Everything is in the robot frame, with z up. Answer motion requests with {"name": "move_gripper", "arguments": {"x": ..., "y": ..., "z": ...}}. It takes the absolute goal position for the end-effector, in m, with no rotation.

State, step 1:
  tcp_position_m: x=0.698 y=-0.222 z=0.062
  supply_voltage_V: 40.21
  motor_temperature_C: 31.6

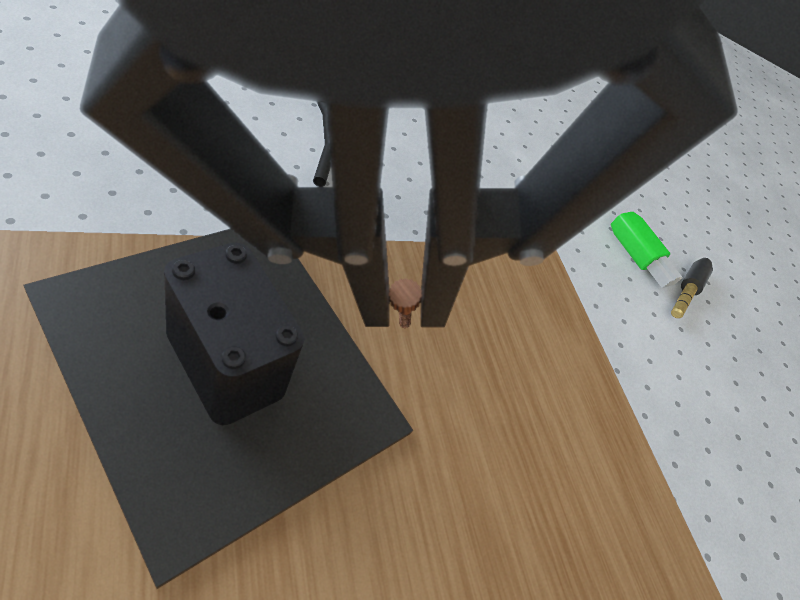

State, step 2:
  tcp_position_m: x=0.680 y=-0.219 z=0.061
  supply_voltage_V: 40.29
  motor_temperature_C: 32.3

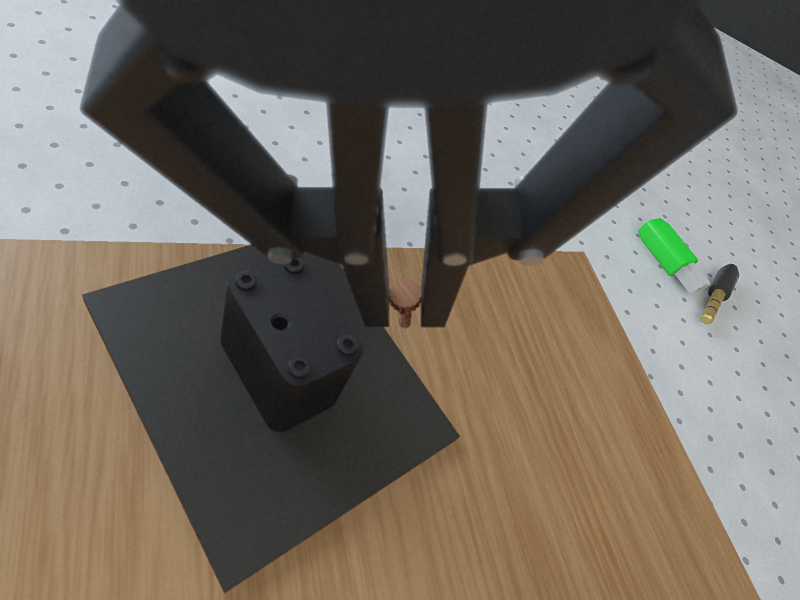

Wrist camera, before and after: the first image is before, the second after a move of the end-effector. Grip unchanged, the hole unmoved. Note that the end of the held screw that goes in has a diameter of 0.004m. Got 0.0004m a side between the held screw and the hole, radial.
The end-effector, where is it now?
x=0.680 y=-0.219 z=0.061
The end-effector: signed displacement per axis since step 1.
x=-0.018 y=0.003 z=-0.001
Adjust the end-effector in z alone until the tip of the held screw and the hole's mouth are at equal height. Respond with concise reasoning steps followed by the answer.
Now at x=0.680 y=-0.219 z=0.061
Move by x=0.000 y=0.000 z=-0.007
x: 0.680 + 0.000 = 0.680
y: -0.219 + 0.000 = -0.219
z: 0.061 - 0.007 = 0.054
=> {"name": "move_gripper", "arguments": {"x": 0.680, "y": -0.219, "z": 0.054}}
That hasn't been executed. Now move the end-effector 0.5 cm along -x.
{"name": "move_gripper", "arguments": {"x": 0.675, "y": -0.219, "z": 0.061}}
